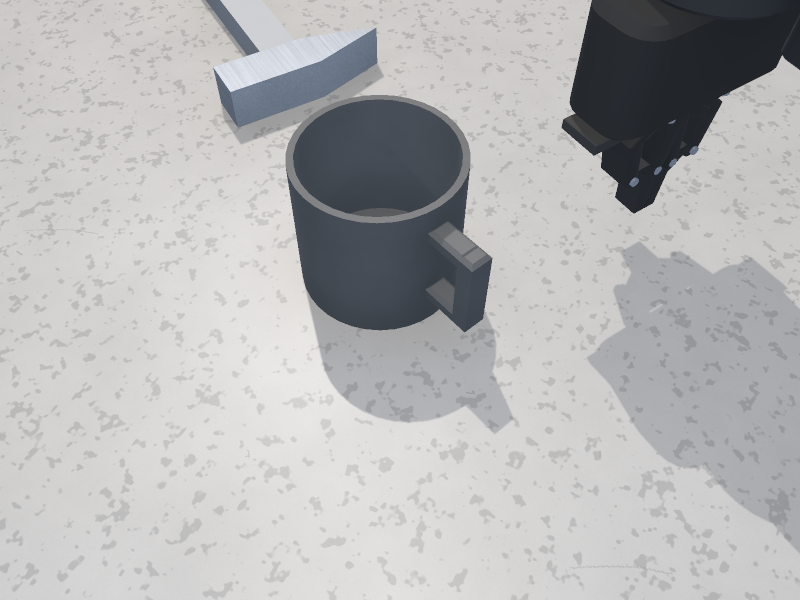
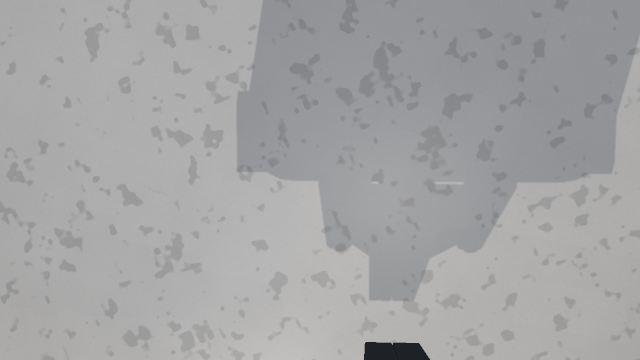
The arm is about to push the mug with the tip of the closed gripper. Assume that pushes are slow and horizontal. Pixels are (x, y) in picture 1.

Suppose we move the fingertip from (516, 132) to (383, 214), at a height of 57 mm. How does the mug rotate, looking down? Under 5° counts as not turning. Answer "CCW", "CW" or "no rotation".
CW
